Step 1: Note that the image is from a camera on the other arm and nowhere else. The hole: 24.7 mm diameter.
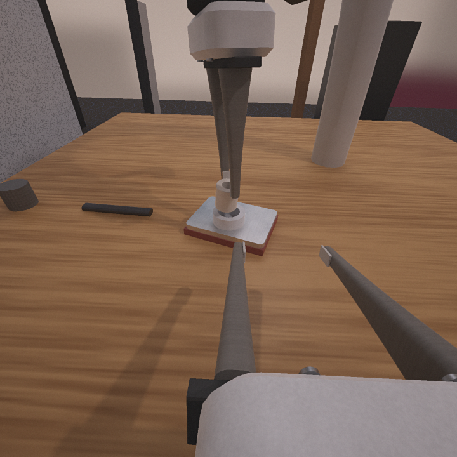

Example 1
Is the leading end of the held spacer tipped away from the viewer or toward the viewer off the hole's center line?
away
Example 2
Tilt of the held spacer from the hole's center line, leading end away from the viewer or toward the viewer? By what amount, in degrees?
away, 8.7°
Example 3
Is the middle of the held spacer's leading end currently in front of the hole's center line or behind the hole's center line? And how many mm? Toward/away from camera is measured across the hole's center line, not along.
behind, 1.2 mm
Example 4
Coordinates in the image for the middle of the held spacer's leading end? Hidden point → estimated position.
[226, 205]
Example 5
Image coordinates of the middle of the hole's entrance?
[229, 211]
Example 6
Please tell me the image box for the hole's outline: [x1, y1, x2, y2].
[218, 205, 239, 217]
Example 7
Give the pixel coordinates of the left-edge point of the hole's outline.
[218, 211]
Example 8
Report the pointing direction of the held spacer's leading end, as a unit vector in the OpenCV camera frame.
[-0.07, 0.69, 0.72]
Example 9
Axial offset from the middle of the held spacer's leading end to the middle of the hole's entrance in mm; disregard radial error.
7.1 mm
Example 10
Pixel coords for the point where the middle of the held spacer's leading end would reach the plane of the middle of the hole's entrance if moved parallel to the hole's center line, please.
[225, 210]
